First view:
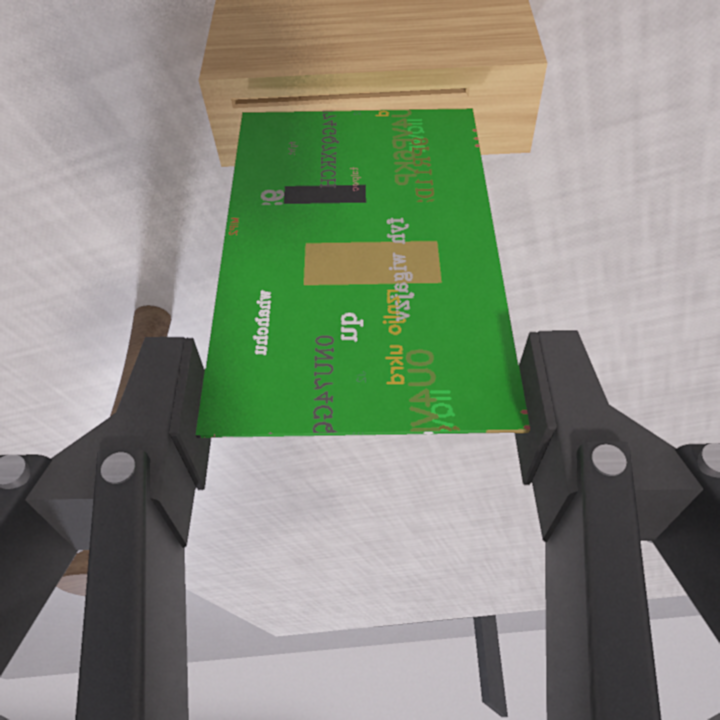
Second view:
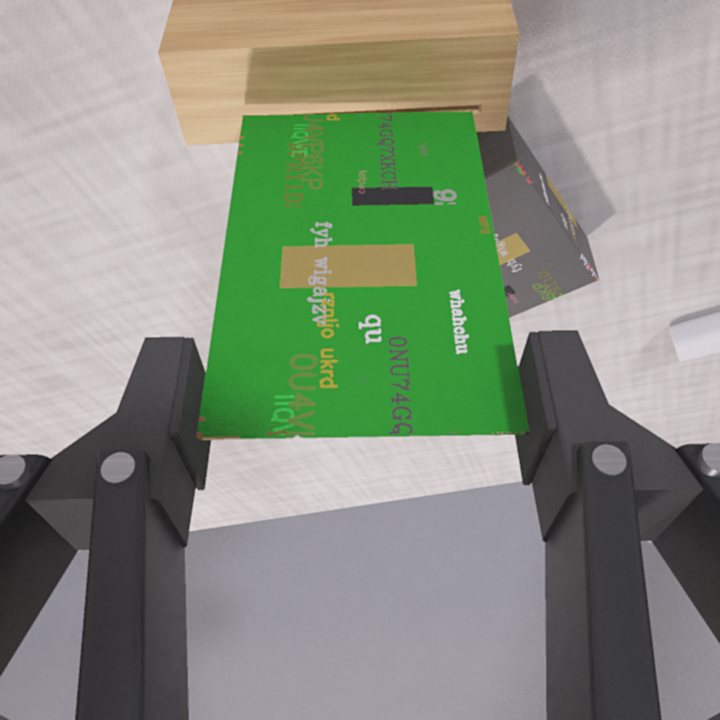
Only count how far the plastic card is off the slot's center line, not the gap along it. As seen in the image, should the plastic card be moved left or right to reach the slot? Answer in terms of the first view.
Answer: Left
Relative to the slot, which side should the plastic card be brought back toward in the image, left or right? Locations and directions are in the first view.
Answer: Left
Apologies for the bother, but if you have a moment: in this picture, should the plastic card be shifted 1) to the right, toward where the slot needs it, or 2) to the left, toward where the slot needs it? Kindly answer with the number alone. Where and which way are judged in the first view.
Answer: 2
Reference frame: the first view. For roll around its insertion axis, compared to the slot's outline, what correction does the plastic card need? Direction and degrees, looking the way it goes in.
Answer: Counterclockwise 2°
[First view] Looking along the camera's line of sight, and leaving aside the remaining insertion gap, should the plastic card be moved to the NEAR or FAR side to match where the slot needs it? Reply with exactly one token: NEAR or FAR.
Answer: NEAR
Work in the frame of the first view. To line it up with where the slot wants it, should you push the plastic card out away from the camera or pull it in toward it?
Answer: Pull in
